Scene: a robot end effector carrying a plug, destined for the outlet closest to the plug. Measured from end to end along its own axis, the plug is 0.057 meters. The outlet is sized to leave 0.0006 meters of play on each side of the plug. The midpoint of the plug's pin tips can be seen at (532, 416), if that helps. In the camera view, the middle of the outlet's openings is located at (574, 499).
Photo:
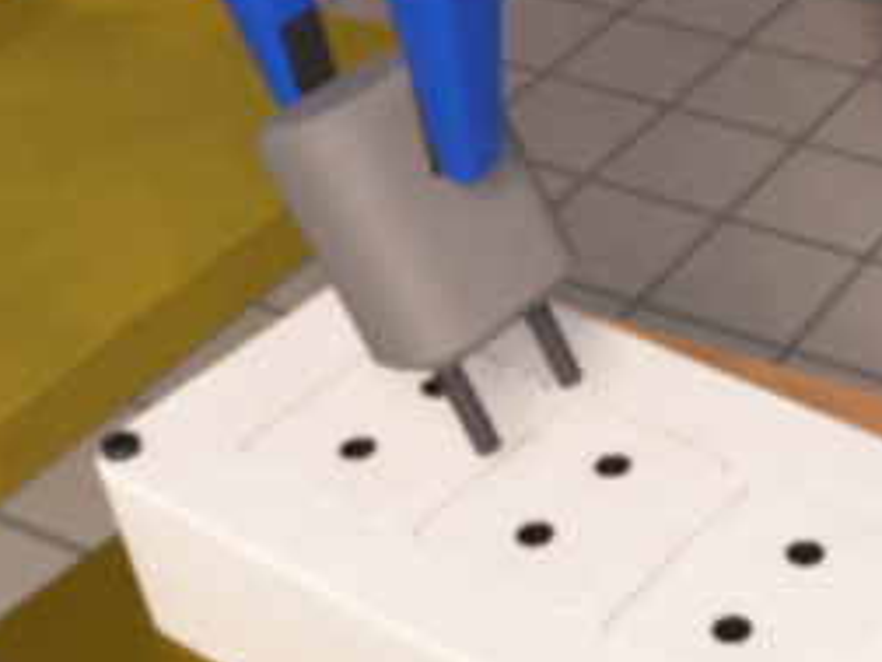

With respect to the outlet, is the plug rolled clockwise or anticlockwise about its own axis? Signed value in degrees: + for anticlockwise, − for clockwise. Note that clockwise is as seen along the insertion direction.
-1
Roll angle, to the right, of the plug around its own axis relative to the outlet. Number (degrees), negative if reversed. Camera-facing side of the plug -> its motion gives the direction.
-1
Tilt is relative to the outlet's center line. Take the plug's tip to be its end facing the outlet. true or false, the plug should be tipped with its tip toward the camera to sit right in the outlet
false
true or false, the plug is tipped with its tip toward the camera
true
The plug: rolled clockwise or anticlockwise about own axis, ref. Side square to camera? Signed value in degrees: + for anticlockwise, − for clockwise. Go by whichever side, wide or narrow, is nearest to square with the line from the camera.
34
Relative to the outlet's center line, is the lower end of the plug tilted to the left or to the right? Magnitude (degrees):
Right, 17°
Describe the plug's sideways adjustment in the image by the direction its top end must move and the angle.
Right, 17°
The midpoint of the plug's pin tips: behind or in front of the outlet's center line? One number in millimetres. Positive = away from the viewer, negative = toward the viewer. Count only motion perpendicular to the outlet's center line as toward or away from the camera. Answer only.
6
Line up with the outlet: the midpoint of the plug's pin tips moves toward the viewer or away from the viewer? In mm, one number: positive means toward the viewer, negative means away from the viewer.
6
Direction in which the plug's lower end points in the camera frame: [0.35, 0.83, 0.44]
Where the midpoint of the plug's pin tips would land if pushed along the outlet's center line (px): (542, 477)
